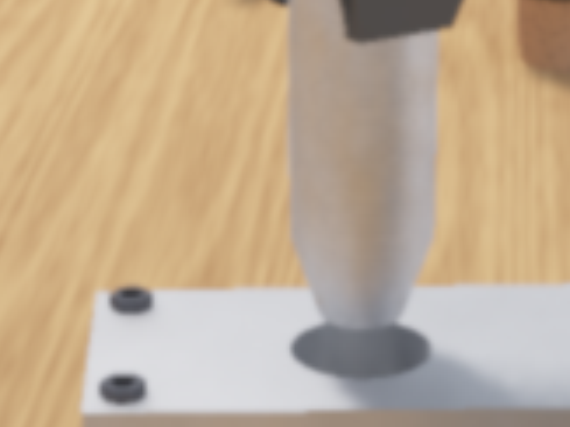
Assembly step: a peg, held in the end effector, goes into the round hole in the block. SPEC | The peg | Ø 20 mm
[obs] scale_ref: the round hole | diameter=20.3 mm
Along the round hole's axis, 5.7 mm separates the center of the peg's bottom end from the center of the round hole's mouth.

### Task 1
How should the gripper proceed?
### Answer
It's lined up and straight, so slide it straight in.
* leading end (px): (361, 311)
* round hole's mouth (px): (360, 348)
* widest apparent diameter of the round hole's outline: 143 px
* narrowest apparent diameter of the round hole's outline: 60 px
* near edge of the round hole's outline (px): (360, 379)
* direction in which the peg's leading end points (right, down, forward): [0.05, 0.90, 0.44]
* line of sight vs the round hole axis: 65°
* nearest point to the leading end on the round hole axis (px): (361, 311)
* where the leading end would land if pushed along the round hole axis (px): (360, 348)
